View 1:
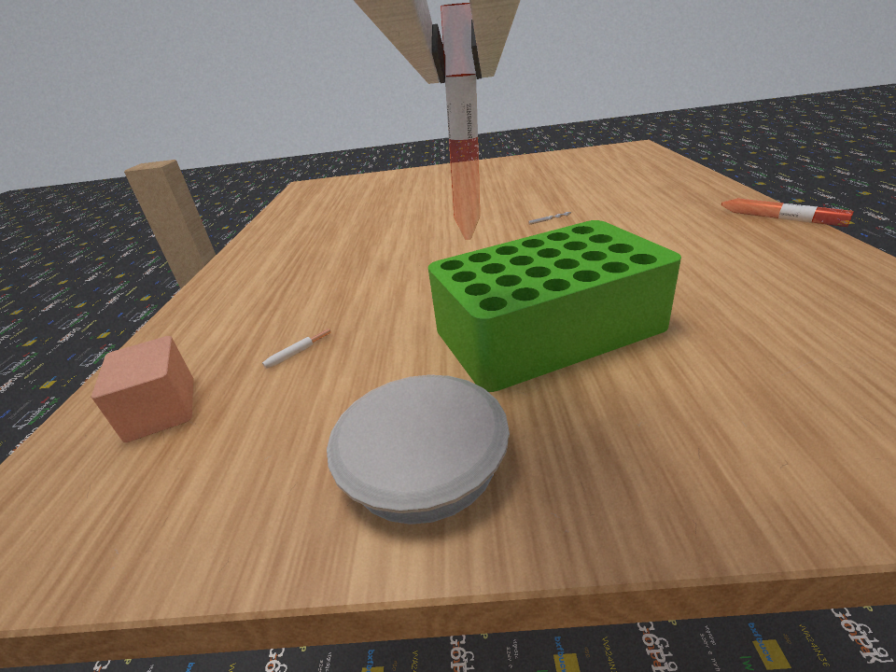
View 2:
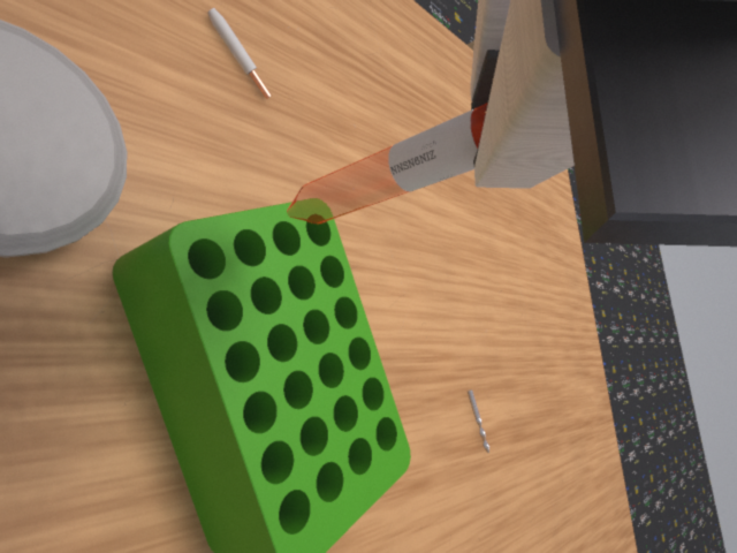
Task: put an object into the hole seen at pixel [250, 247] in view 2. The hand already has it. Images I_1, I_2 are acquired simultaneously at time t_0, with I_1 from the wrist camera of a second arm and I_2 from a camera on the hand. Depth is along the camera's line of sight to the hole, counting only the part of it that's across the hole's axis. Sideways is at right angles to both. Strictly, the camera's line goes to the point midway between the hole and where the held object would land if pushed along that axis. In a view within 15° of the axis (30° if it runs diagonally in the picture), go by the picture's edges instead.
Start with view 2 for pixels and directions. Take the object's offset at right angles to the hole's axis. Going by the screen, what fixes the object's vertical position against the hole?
Bring it lower
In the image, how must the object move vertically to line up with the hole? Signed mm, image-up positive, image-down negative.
-6.2 mm
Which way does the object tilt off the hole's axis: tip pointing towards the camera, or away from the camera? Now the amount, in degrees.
away, 2°
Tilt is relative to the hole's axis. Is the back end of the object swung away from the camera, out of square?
No
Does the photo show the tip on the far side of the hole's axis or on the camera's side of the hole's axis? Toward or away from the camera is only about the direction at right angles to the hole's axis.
camera's side
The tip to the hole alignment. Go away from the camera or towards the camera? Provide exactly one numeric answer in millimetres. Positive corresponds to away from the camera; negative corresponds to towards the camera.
+4.6
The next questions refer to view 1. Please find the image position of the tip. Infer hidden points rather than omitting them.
[468, 238]
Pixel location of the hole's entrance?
[477, 289]
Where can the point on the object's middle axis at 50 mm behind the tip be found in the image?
[463, 145]
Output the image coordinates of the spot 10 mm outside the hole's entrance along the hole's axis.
[476, 274]
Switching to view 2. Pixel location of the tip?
[290, 212]
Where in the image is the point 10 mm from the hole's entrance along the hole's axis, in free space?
[264, 241]
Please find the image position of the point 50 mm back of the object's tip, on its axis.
[394, 171]
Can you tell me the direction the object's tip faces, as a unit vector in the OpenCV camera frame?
[-0.73, 0.17, 0.67]
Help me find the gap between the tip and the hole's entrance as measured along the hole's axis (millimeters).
36.3 mm
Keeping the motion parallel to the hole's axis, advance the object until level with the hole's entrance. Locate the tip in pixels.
[235, 237]
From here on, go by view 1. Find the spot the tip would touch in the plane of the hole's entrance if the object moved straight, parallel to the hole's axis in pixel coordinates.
[473, 295]
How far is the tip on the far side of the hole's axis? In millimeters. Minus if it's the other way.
-7.1
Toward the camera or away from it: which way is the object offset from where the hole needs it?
Toward
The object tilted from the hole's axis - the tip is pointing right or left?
left
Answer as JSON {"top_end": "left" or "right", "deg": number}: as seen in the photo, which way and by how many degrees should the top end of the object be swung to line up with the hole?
{"top_end": "left", "deg": 2}
